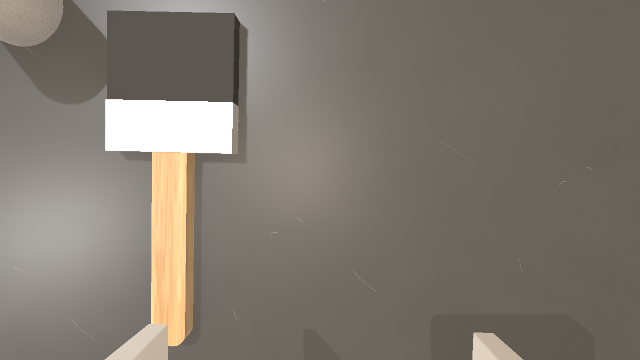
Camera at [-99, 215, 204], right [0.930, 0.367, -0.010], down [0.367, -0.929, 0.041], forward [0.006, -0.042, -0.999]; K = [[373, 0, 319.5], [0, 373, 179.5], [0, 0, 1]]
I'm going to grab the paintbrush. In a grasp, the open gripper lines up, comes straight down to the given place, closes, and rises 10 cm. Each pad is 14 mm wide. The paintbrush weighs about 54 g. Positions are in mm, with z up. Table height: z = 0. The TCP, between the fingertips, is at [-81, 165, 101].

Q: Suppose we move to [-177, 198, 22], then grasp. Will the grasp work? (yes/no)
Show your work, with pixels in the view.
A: Open fingertips: [75, 136] and [250, 140]
Their height above the table: 22 mm
Way in: clear.
Between the pads: nothing. They close 9 mm short of it.
Answer: no

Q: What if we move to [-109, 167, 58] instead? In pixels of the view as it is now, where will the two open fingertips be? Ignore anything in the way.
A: [148, 266] and [365, 271]
